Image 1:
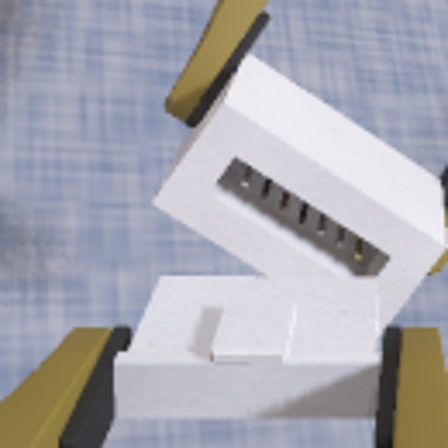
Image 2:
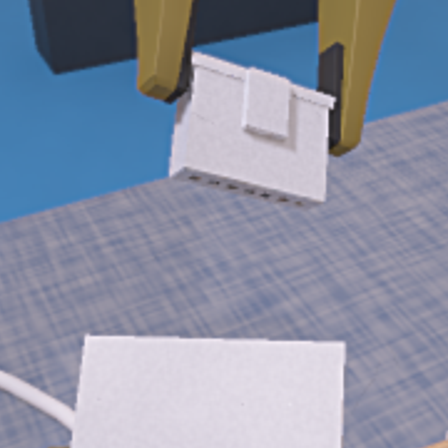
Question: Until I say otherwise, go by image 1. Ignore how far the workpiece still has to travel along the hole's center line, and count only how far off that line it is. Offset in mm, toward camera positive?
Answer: 1.3 mm

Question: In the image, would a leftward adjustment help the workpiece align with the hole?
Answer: No

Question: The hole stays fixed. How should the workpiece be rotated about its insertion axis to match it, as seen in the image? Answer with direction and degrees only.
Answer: clockwise 34 degrees

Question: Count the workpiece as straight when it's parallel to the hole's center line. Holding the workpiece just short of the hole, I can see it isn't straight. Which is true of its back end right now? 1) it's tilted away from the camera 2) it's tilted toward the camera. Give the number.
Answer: 1

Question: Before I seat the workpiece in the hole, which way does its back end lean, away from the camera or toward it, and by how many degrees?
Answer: Away from the camera, by 2 degrees.
